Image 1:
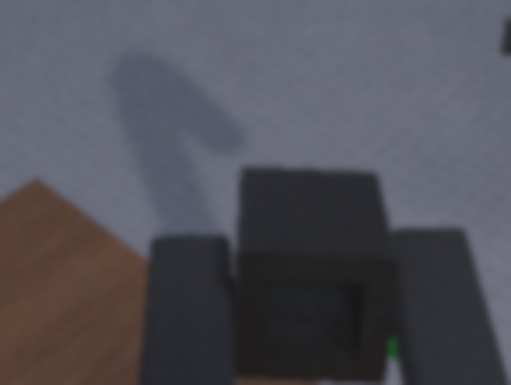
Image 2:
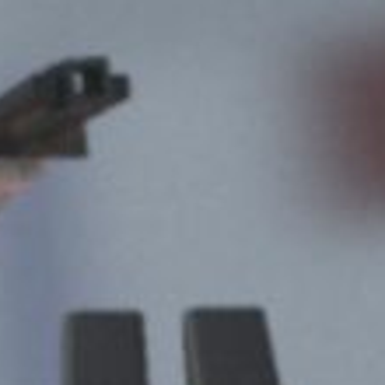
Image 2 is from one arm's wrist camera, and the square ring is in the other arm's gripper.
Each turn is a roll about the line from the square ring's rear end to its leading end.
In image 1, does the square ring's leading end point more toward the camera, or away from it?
Away
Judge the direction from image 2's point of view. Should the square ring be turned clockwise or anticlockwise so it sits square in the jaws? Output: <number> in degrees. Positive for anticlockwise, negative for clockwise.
-5
